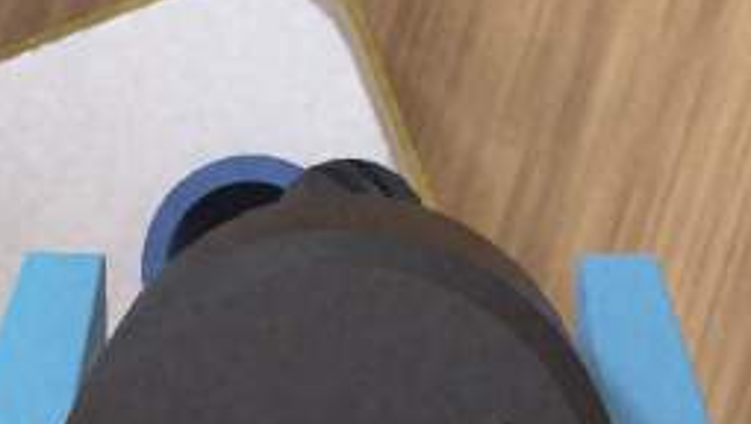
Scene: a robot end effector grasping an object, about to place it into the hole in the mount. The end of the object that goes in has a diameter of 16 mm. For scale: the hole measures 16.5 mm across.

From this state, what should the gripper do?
Shift the object 1.0 cm to the left and 0.3 cm toward the bottom of the picture. Then guide it straight in.
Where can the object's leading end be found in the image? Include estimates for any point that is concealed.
(349, 236)
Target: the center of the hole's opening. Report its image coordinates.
(249, 266)
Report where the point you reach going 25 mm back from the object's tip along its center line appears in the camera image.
(348, 280)
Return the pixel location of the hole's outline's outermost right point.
(333, 265)
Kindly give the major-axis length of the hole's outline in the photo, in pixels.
172 px
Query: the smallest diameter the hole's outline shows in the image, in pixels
166 px
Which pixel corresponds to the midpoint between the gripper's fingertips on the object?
(341, 375)
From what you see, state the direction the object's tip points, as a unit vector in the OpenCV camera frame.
[-0.04, 0.10, 0.99]
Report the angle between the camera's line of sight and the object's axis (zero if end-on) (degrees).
8.5°
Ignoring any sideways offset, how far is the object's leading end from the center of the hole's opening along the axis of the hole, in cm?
Hard to tell when looking along the axis: probably 0 to 1.9 cm. A look from the side would settle it.
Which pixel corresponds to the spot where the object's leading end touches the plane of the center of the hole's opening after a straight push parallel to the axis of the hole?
(349, 236)
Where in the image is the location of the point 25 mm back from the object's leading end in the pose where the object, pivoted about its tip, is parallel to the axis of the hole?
(349, 280)
